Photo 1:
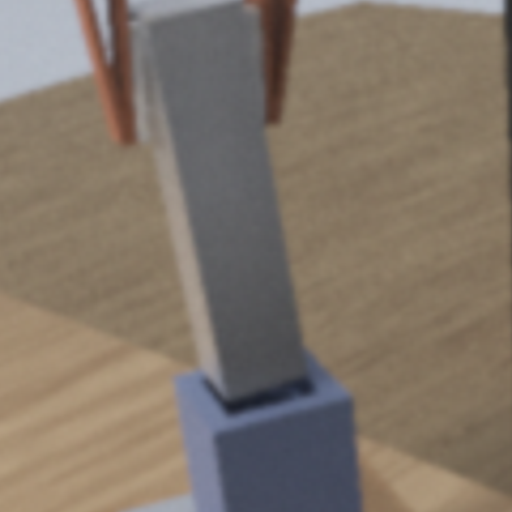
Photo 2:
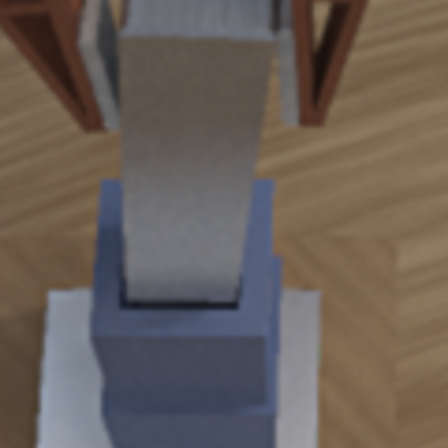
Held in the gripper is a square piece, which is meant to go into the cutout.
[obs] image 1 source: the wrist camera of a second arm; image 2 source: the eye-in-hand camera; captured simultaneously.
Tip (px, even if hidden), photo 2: (183, 254)
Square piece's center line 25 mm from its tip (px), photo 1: (231, 260)
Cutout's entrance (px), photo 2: (182, 255)
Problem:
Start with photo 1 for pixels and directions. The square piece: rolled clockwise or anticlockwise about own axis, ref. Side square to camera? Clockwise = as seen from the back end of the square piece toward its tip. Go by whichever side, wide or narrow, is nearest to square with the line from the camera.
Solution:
Anticlockwise
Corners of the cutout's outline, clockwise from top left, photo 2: (127, 203), (244, 203), (239, 309), (119, 309)
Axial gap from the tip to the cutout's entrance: 2 mm
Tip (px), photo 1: (254, 374)
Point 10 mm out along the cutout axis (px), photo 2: (178, 229)
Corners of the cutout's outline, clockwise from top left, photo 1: (200, 379), (288, 357), (322, 392), (228, 417)
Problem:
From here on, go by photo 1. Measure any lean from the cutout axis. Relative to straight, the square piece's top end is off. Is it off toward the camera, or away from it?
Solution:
toward
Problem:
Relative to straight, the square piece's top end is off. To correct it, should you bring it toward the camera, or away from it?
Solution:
away
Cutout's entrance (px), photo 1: (259, 385)
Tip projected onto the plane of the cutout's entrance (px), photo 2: (184, 260)
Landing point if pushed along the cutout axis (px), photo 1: (256, 384)
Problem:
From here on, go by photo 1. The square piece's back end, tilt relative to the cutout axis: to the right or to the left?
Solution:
Left
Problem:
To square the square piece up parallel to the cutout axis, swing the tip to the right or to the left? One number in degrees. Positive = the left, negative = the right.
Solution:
4
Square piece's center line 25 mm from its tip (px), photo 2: (187, 182)
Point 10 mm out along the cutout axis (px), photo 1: (253, 340)
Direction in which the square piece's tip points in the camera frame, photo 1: [0.13, 0.81, 0.57]
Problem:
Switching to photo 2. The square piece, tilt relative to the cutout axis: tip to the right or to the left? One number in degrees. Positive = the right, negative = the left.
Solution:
-4
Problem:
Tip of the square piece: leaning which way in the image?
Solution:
Left
